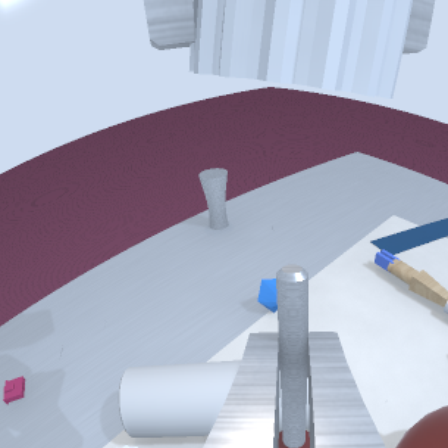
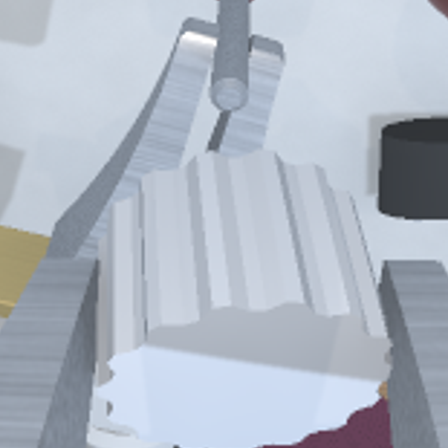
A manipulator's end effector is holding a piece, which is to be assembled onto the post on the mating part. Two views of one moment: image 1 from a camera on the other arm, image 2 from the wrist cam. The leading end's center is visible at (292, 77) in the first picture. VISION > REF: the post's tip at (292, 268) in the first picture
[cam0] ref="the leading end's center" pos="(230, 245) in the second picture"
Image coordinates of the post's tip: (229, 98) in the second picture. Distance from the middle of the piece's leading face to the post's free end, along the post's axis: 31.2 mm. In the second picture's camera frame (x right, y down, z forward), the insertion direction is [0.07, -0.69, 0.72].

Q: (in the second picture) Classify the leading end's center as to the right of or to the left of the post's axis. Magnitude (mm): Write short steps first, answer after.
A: Leading end at (230, 245), post at (229, 98)
Gap along the axis ≈ 31.2 mm
Pushed straight on, it lands at (235, 102)
Its miss has a component of 7.0 px to the right
Scale that way ≈ 7.07 px/mm
Offset = 7.0 / 7.07 = 1.0 mm
Answer: 1.0 mm right

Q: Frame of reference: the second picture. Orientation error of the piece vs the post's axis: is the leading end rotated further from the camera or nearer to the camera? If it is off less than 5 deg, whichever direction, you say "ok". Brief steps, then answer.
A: If it were straight, the piece would be seen about 41° from end-on
It's seen about 50° from end-on
Its back end leans 50 - 41 = 9° further from the camera, so its leading end points nearer to the camera
Answer: Nearer

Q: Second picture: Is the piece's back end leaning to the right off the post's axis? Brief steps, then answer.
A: Leading end at (230, 245)
10 mm back along its center line: (240, 321)
If it were straight, that would be at (227, 312)
The difference has a component of 13.5 px to the right
At about 10.07 px/mm, that's 13.5 / 10.07 = 1.3 mm
Its back end leans asin(1.3 / 10) = 7° that way, so its leading end points to the left
Answer: Yes
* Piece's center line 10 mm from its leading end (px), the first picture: (301, 12)
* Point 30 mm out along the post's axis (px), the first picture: (285, 85)
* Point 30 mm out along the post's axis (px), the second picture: (221, 234)
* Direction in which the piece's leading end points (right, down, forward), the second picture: [-0.07, -0.79, 0.60]
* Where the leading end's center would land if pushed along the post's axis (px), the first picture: (298, 269)
